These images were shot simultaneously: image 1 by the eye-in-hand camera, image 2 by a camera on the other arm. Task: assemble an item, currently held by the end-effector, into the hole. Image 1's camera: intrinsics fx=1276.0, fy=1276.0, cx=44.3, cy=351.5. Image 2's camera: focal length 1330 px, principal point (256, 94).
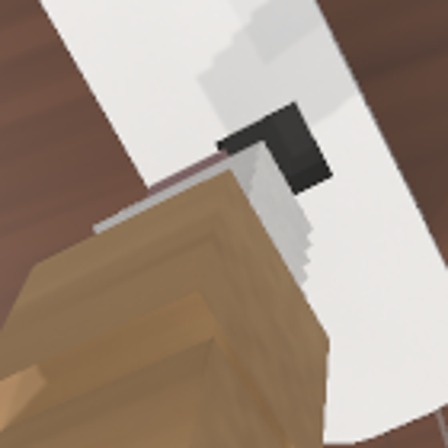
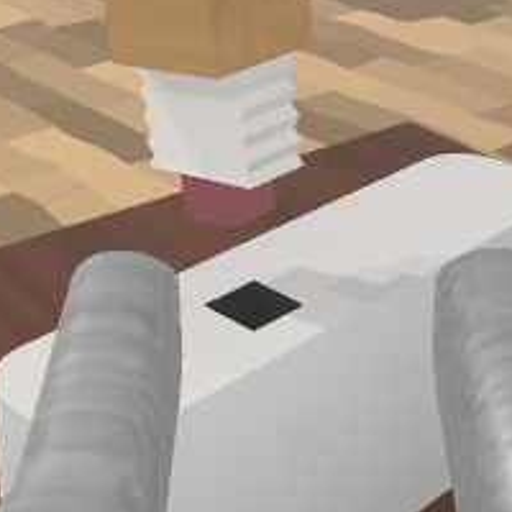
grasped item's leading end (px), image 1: (208, 200)
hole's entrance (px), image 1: (274, 159)
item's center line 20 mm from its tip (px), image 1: (177, 312)
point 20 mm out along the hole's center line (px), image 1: (290, 240)
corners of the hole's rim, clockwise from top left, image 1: (214, 143), (294, 100), (333, 176), (254, 216)
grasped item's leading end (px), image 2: (231, 213)
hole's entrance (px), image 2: (253, 305)
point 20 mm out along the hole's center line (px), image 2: (253, 137)
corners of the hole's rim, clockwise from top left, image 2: (203, 305), (253, 280), (304, 304), (253, 331)
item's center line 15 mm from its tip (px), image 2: (216, 84)
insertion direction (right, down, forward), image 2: [0.00, 0.93, 0.36]
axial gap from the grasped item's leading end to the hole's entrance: 9 mm
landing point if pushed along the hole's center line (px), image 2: (231, 280)
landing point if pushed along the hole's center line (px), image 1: (207, 169)

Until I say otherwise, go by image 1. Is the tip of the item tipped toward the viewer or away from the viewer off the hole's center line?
toward

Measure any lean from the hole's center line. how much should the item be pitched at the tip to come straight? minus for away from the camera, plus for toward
-3°

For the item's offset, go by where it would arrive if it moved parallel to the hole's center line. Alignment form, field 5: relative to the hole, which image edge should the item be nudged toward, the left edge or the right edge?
Right edge

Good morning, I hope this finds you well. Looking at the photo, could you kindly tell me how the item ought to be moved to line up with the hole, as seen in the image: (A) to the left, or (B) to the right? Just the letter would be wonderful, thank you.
B

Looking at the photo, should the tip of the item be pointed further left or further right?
It should be pointed further left.

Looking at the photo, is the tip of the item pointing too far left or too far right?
It's pointing too far right.

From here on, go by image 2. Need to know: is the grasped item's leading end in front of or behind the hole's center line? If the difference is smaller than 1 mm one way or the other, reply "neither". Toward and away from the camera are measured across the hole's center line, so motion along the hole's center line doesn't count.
behind

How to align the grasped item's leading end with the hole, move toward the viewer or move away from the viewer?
toward
